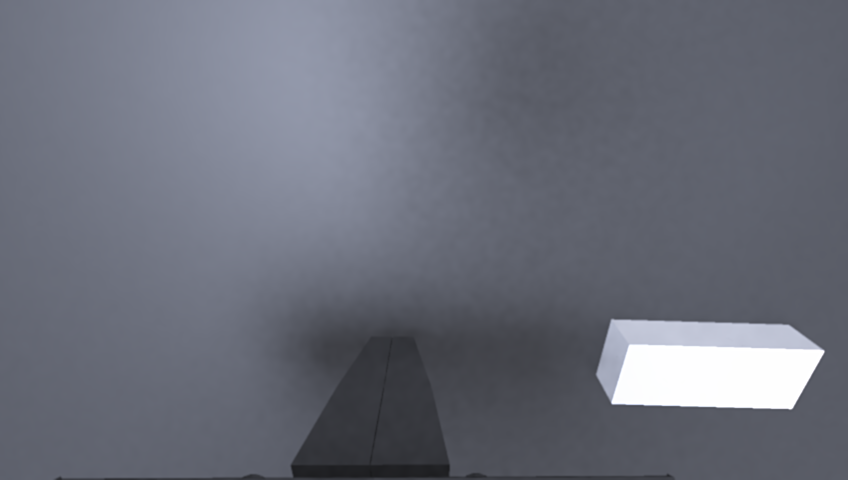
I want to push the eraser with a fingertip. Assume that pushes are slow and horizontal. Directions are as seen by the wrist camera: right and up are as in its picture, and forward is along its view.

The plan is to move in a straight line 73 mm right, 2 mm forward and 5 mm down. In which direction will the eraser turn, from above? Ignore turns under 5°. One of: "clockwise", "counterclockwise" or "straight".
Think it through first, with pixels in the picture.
The push goes from [392, 342] to [649, 358].
In the picture, it goes mostly right.
The center of mass is at [701, 363].
The push's line passes through the center of mass.
Pushing right, through the center of mass, slides it with almost no turn.
Answer: straight
